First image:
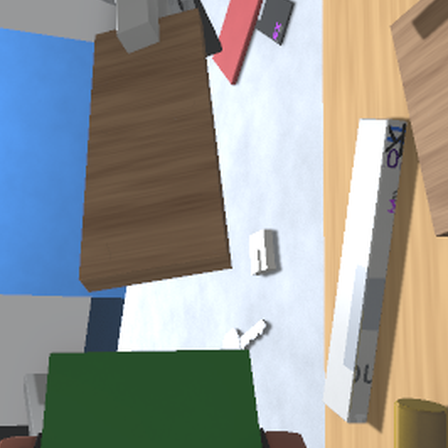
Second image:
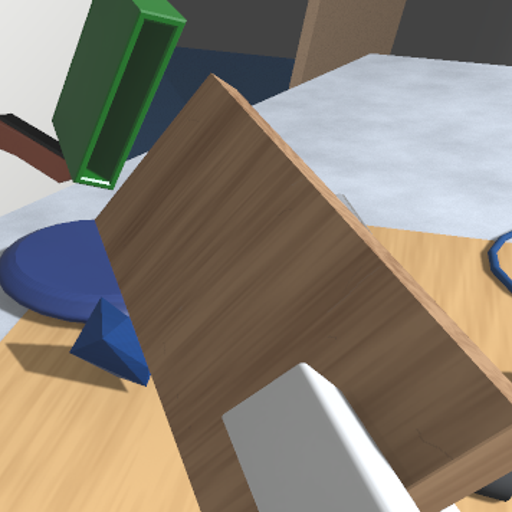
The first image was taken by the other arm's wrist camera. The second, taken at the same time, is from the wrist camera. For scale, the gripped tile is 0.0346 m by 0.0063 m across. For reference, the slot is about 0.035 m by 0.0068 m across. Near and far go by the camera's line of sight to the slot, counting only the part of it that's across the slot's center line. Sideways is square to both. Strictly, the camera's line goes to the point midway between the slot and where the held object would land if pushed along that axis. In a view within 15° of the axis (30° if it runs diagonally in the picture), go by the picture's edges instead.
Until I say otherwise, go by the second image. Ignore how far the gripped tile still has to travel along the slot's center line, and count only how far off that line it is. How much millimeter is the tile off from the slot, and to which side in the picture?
0.9 mm to the right

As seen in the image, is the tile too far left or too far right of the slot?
Too far right

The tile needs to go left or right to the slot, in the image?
Left

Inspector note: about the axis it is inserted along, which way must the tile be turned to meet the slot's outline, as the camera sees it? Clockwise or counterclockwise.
counterclockwise

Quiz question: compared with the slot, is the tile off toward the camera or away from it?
Away from it

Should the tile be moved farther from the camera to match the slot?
No

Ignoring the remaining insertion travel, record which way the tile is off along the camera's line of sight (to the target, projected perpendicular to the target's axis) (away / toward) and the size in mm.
Away, 3.4 mm

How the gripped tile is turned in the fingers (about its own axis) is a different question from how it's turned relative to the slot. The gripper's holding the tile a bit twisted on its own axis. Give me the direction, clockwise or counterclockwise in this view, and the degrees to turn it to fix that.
Clockwise, 8.2°

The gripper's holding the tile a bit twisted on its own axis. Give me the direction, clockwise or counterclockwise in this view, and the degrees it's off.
Counterclockwise, 8.2°

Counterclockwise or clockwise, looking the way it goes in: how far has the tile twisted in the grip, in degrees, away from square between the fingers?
counterclockwise, 8.2 degrees
